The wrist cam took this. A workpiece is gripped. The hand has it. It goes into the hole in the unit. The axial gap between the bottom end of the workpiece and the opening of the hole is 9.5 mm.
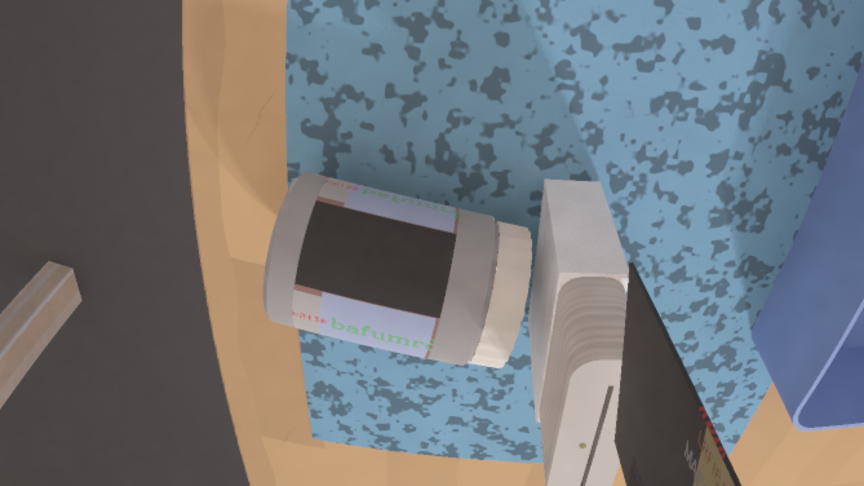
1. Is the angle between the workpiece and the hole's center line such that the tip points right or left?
Left
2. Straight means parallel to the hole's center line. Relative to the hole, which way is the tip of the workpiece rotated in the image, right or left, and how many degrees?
Left, 3 degrees
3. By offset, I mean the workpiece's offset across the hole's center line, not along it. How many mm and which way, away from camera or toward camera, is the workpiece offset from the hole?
45.0 mm toward the camera.
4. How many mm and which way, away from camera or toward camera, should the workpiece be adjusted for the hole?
45.0 mm away from the camera.
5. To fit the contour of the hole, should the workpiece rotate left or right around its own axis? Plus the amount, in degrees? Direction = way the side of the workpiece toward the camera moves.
5 degrees right
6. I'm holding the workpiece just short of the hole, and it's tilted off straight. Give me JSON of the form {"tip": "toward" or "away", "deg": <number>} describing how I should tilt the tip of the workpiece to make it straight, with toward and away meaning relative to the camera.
{"tip": "toward", "deg": 7}
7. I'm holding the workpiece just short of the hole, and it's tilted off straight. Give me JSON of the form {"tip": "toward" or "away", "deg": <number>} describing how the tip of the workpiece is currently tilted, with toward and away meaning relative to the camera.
{"tip": "away", "deg": 7}
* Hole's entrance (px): (594, 445)
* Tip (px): (623, 361)
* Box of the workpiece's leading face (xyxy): [614, 267, 632, 437]
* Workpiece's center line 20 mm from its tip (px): (643, 417)
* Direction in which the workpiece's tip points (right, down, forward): [-0.06, -0.26, 0.96]
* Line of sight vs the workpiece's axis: 40 degrees
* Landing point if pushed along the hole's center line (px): (616, 334)
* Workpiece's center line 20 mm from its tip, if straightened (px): (639, 426)
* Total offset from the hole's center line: 46.5 mm
